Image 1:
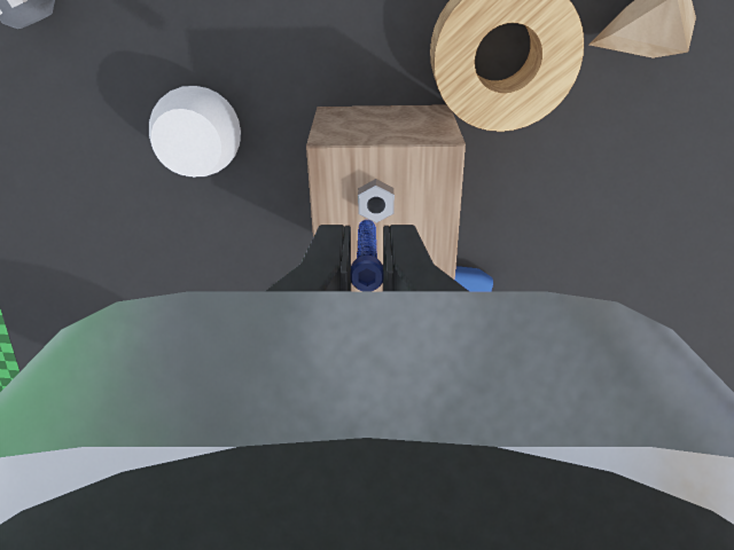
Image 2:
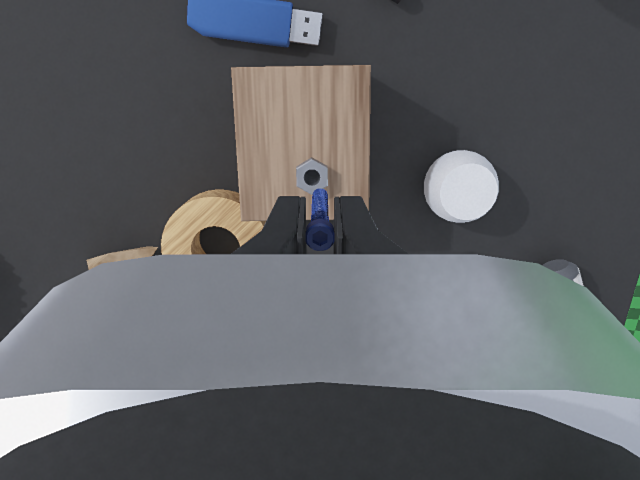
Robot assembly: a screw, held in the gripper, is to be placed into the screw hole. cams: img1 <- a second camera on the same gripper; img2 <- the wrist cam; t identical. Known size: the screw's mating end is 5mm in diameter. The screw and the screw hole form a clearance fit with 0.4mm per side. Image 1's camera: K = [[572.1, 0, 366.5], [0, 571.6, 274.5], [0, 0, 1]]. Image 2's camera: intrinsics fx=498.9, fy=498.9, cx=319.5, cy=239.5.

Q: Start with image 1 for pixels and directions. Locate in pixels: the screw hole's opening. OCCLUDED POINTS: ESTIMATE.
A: (376,205)
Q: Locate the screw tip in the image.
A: (367,227)
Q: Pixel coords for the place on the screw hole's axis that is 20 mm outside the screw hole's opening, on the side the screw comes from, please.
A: (376,236)
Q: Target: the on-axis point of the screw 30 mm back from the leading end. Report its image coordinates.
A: (367,272)
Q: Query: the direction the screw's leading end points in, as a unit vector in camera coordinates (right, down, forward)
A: [0.00, -0.42, 0.91]
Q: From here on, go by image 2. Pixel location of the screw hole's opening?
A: (311,177)
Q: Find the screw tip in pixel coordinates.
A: (319,195)
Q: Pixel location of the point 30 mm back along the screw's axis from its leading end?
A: (319,234)
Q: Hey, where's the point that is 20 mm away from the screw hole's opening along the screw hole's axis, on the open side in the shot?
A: (311,188)
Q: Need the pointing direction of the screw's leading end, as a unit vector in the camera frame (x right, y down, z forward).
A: [0.00, -0.42, 0.91]
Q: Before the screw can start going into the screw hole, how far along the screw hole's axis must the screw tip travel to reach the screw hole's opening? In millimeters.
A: 19.2 mm
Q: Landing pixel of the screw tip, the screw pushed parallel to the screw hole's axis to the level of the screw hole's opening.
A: (319,184)
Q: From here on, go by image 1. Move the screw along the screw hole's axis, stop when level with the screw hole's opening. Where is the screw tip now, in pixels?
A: (367,198)
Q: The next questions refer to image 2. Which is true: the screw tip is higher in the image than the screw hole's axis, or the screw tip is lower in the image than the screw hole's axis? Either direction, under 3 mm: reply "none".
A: none
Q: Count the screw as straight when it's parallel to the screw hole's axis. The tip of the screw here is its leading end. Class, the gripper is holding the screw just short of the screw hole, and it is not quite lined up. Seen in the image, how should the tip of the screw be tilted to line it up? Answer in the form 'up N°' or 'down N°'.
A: down 8°
